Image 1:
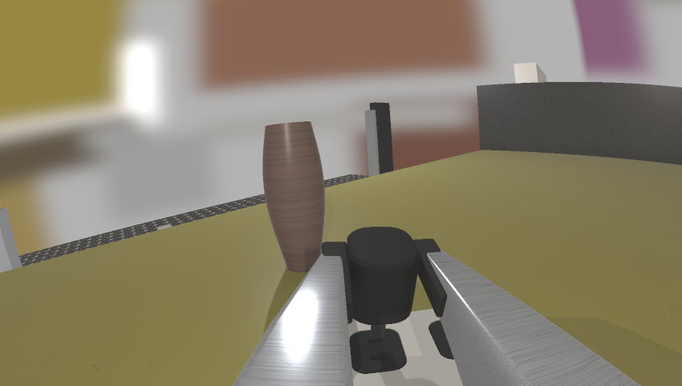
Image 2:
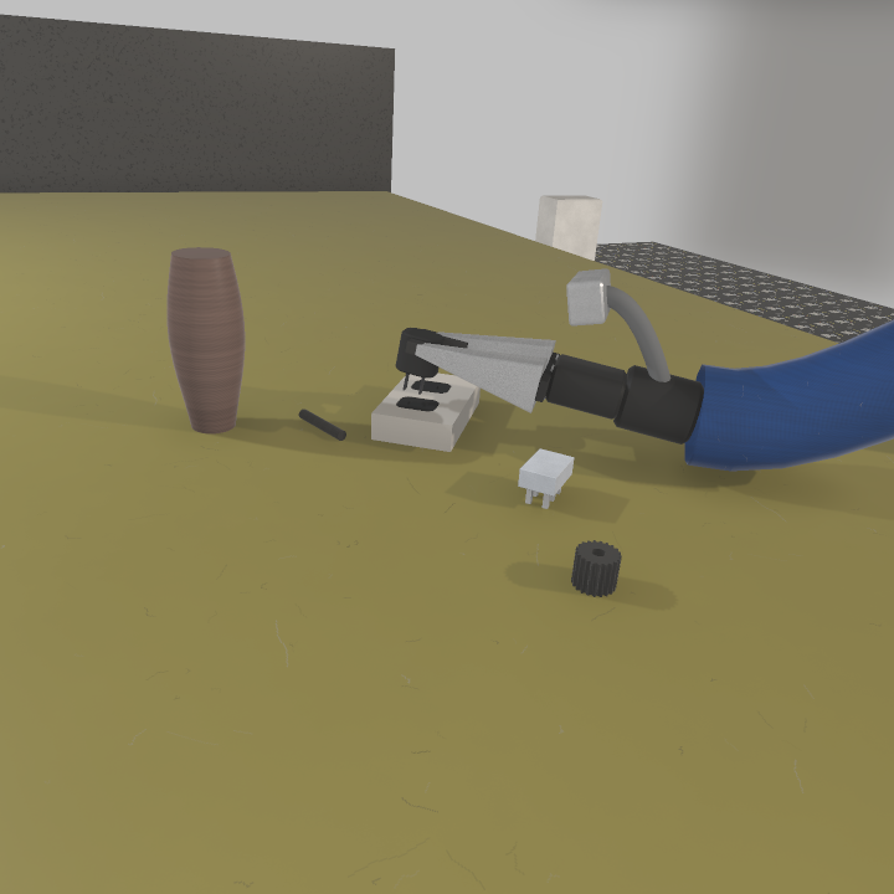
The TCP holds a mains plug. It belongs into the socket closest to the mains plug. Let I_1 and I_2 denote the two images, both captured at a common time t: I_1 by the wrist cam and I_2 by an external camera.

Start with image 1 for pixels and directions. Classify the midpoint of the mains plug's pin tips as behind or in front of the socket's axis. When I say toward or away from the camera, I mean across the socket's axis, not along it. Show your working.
Image 1: tip at [375, 328], socket at [376, 349]
Image 2: tip at [412, 391], socket at [417, 403]
Let g be the gap along the axis, d the offset away from image 1's camera, and s the offset to the right in image 1
s ≈ -0.4 mm
In image 1 it looks 10.2 mm out along the axis: 0.73 g + 0.68 d = 10.2
In image 2 it looks -4.6 mm across the axis (right is positive): -0.93 d + 0.36 s = -4.6
Solving: g = 9.5 mm, d = 4.8 mm
So: behind
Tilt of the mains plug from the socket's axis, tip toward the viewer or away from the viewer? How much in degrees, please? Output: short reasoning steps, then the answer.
If it were straight, the mains plug would be seen about 51° from end-on
It's seen about 45° from end-on
Its rear end leans 51 - 45 = 6° toward the viewer, so its tip points away from the viewer
So: away, 6°
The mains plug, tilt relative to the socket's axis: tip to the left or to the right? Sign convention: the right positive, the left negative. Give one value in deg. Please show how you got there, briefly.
Tip at [375, 328]
30 mm back along its center line: [379, 278]
If it were straight, that would be at [373, 273]
The difference has a component of 6.1 px to the right
At about 2.36 px/mm, that's 6.1 / 2.36 = 2.6 mm
Its rear end leans asin(2.6 / 30) = 5° that way, so its tip points to the left
So: -5
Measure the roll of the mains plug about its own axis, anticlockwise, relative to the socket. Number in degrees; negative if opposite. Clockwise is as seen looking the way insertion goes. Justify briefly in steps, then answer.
Across its tip, its midline runs from [368, 328] to [381, 327]
Matched to the socket, that would run from [368, 328] to [381, 327]
So it's rolled about 0°
So: 0
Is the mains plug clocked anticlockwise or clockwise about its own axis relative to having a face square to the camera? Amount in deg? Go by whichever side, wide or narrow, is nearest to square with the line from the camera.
anticlockwise, 11°
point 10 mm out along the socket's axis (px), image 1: [376, 333]
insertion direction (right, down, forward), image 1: [0.08, 0.98, 0.21]
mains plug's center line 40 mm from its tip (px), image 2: [422, 342]
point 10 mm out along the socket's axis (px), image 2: [418, 391]
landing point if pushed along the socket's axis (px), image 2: [411, 402]
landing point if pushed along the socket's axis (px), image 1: [375, 342]
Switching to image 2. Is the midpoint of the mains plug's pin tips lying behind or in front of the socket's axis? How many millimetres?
behind, 1.4 mm
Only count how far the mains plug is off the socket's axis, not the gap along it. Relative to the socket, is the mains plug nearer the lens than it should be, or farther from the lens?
Farther
